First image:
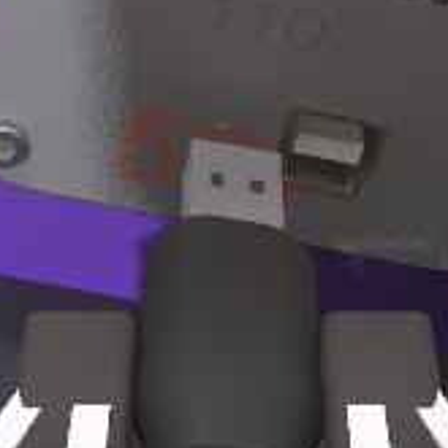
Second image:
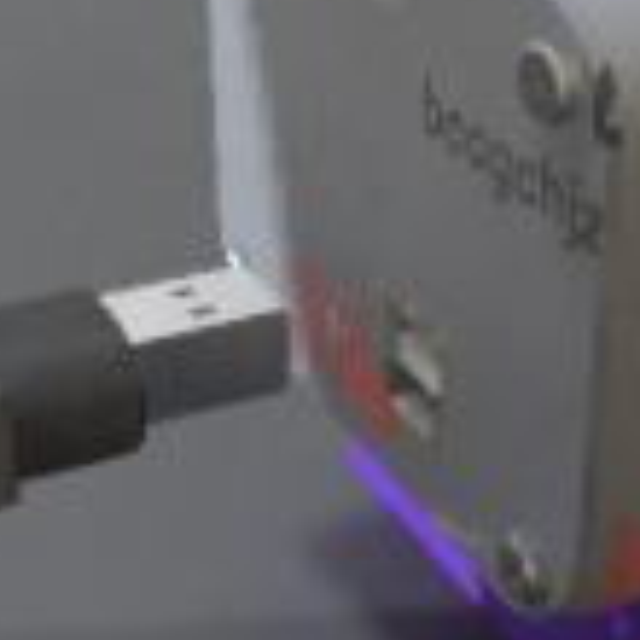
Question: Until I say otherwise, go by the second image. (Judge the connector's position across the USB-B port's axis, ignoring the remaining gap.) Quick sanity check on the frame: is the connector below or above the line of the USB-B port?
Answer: Above
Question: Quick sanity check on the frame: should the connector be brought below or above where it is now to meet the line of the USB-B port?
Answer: Below
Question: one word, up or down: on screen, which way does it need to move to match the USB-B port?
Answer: down
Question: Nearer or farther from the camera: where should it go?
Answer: nearer
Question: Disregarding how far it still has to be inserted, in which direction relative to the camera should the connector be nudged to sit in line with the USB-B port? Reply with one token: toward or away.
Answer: toward
